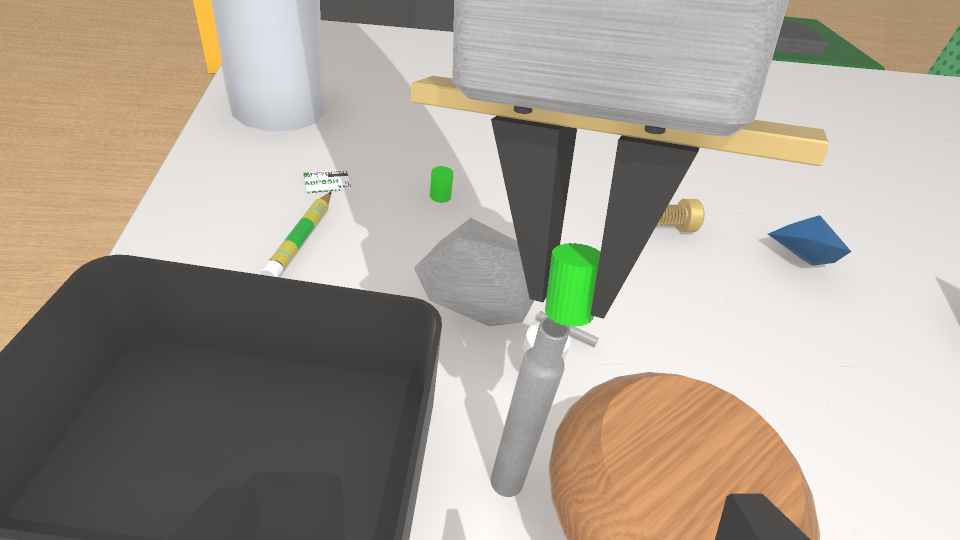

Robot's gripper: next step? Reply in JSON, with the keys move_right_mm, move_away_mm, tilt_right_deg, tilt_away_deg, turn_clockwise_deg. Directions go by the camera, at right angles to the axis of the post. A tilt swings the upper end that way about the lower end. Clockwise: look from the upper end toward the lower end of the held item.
{"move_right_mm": -3.1, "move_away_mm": -0.3, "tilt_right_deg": 8, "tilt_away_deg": -11, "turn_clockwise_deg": 0}
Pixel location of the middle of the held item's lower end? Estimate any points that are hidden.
(569, 312)
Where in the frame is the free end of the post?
(554, 327)
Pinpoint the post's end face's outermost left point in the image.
(539, 322)
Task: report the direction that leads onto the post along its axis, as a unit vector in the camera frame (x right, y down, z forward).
[-0.12, 0.73, 0.67]
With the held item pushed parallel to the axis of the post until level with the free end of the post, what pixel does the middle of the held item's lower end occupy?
(563, 329)
